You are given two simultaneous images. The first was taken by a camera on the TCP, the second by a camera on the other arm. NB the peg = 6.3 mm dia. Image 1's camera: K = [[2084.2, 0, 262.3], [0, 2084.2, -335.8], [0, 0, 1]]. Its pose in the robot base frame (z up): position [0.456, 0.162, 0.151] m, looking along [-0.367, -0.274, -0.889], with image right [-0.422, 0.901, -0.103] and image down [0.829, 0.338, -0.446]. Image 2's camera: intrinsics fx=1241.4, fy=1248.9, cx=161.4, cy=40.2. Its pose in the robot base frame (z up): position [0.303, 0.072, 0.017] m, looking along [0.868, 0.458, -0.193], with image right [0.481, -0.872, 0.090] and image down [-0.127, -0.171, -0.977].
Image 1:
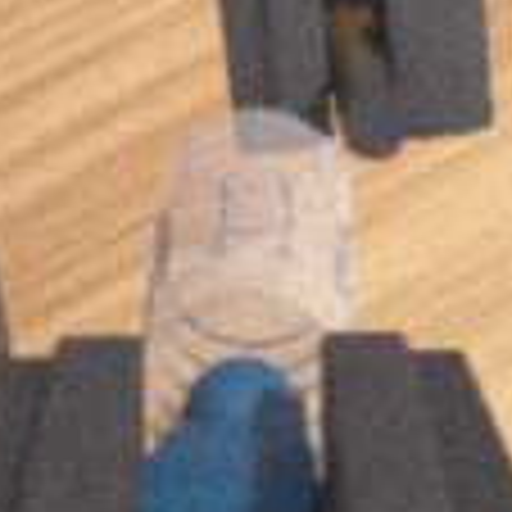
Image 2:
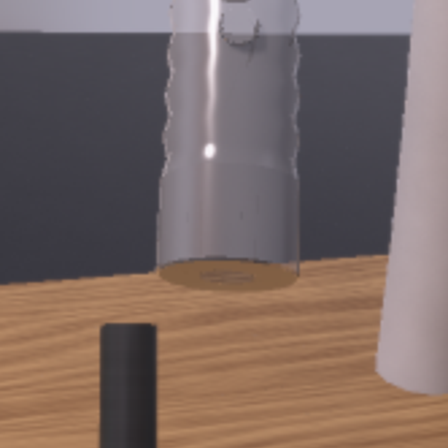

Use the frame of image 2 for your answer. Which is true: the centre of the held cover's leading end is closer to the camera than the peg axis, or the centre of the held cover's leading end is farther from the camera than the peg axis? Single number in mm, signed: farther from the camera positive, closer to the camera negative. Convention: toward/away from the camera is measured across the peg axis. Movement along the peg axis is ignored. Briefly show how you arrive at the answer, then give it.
Image 2: leading end at (227, 277), peg at (128, 325)
Image 1: leading end at (256, 197), peg at (374, 128)
Let g be the gap along the axis, d the offset away from image 2's camera, and s the offset to the right in image 2
s ≈ 11.2 mm
In image 2 it looks 5.4 mm out along the axis: 1.0 g - 0.07 d = 5.4
In image 1 it looks 2.8 mm out along the axis: 0.25 g + 0.94 d - 0.23 s = 2.8
Solving: g = 5.7 mm, d = 4.2 mm
=> 4.2

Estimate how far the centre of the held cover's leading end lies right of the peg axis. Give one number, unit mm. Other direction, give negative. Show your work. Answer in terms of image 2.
Leading end at (227, 277), peg at (128, 325)
Gap along the axis ≈ 5.7 mm
Pushed straight on, it lands at (228, 327)
Its miss has a component of 99.2 px right
Scale that way ≈ 8.87 px/mm
Offset = 99.2 / 8.87 = 11.2 mm
=> 11.2

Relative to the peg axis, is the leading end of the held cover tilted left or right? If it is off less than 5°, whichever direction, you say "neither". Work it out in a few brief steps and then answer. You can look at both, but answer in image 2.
Leading end at (227, 277)
30 mm back along its center line: (233, 38)
If it were straight, that would be at (223, 28)
The difference has a component of 11.2 px right
At about 8.07 px/mm, that's 11.2 / 8.07 = 1.4 mm
Its tail end leans asin(1.4 / 30) = 3° that way, so its leading end points left
=> neither

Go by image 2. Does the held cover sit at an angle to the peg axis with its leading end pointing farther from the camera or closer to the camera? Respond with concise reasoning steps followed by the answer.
Leading end at (227, 277)
30 mm back along its center line: (233, 38)
If it were straight, that would be at (223, 28)
The difference has a component of 8.2 px farther from the camera
At about 2.43 px/mm, that's 8.2 / 2.43 = 3.4 mm
Its tail end leans asin(3.4 / 30) = 7° that way, so its leading end points closer to the camera
=> closer
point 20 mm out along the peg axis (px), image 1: (391, 186)
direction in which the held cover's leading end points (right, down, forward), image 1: [0.02, -0.13, 0.99]
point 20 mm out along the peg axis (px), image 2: (130, 147)
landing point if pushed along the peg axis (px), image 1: (255, 180)
